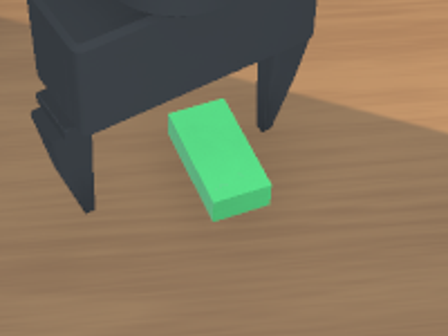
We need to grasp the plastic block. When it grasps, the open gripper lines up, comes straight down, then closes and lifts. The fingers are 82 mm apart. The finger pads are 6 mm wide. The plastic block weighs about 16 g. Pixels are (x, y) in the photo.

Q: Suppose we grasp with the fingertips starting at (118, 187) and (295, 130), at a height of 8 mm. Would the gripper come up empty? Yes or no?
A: No
